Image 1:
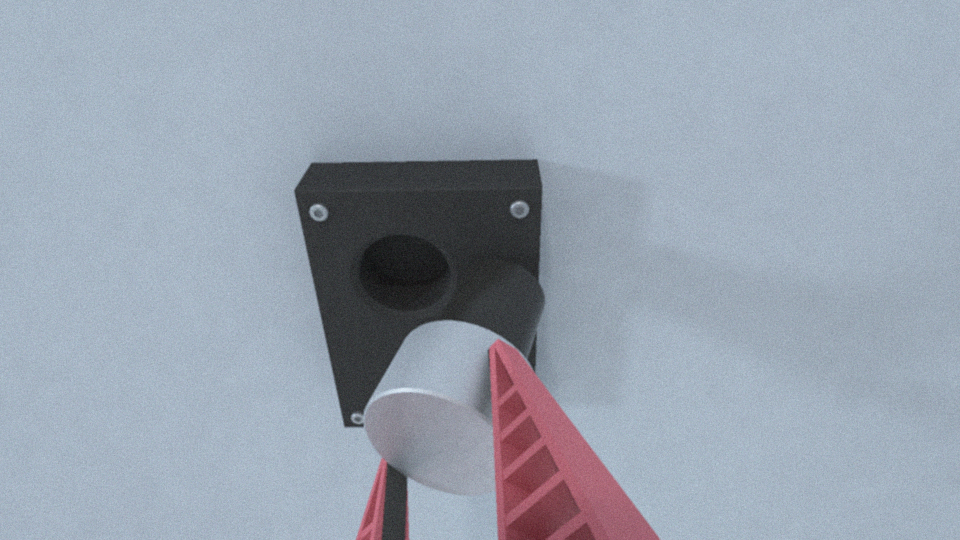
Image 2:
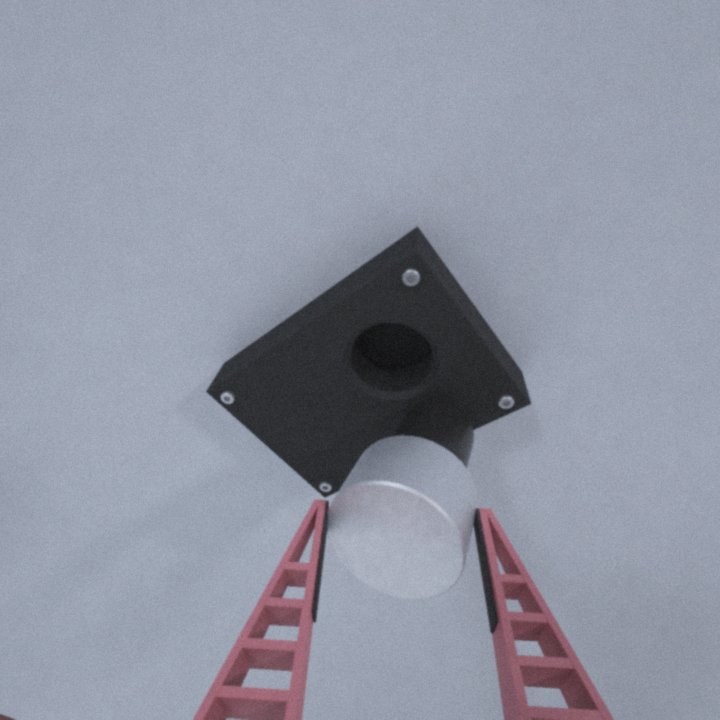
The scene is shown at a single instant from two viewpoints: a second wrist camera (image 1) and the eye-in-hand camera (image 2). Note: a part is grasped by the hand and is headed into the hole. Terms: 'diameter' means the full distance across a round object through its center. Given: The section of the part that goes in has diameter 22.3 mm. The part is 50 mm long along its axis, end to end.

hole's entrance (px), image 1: (403, 278)
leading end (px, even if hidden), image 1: (504, 289)
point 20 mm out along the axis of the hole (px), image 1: (393, 326)
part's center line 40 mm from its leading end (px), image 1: (452, 409)
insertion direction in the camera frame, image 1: [0.00, -0.54, 0.84]
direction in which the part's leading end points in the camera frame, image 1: [0.29, -0.58, 0.76]
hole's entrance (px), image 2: (391, 362)
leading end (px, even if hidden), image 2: (438, 431)
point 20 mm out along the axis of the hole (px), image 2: (386, 405)
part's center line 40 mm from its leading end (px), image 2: (403, 515)
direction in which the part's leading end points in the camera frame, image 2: [0.35, -0.36, 0.86]
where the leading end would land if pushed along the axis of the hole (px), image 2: (437, 421)
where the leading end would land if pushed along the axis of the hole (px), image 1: (504, 280)

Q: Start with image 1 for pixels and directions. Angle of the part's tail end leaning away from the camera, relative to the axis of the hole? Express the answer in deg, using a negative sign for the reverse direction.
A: 6.1

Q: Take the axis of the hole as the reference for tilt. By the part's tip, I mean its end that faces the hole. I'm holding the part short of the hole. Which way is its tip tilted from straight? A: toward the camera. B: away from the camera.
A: A

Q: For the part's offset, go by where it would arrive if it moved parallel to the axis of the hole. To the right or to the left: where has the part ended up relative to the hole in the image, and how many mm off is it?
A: To the right, 26 mm

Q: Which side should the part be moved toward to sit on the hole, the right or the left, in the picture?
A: left

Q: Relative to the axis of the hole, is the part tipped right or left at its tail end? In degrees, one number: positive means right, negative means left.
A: -16.3

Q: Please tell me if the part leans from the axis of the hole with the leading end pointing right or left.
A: right

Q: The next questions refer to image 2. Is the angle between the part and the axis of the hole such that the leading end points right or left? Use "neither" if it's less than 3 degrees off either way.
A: right

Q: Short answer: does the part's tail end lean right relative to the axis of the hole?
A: no
